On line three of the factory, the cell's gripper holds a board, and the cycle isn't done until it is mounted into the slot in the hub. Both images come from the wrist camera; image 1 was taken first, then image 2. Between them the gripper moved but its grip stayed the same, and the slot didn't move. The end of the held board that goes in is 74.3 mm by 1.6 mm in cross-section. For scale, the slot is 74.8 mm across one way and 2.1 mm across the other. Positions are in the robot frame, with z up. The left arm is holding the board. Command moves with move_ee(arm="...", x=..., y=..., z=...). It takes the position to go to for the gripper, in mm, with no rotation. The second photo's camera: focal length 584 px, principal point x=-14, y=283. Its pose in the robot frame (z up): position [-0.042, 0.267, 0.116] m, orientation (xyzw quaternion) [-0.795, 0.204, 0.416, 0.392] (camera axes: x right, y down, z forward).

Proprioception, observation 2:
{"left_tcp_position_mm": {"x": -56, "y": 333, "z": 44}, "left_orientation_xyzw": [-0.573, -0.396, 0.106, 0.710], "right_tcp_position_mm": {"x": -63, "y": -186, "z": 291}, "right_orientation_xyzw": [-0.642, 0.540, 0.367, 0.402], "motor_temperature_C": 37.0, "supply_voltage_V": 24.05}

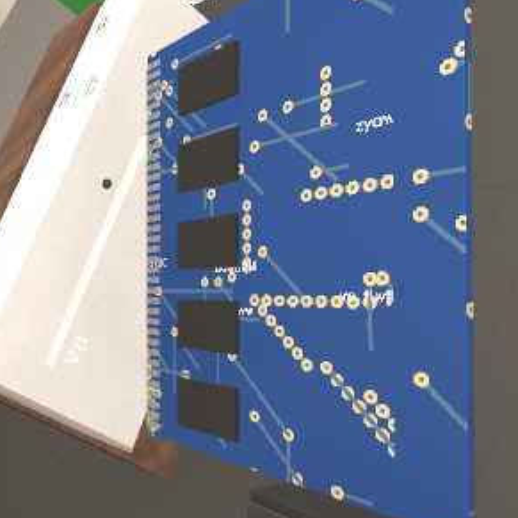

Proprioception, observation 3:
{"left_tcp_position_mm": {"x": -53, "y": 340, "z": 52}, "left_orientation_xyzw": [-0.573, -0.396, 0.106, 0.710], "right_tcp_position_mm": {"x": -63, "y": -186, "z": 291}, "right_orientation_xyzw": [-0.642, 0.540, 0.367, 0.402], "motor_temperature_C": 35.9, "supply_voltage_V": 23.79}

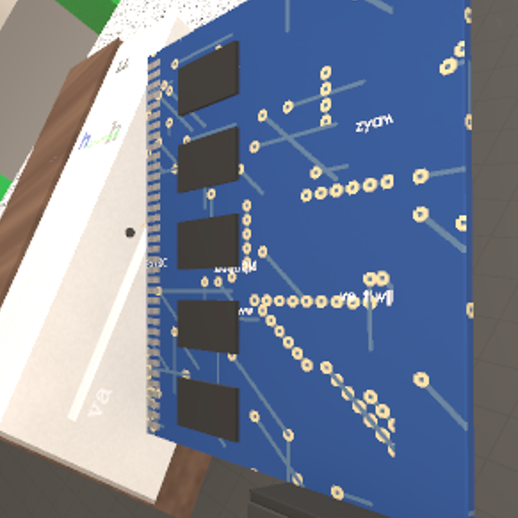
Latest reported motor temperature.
35.9 C
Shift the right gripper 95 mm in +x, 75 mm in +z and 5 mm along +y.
move_ee(arm="right", x=32, y=-181, z=366)
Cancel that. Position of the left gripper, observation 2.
{"x": -56, "y": 333, "z": 44}
